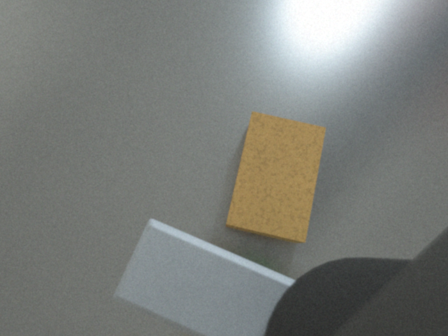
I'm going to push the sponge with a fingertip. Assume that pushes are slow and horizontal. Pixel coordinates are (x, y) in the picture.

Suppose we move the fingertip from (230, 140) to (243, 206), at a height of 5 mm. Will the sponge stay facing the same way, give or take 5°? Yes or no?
No
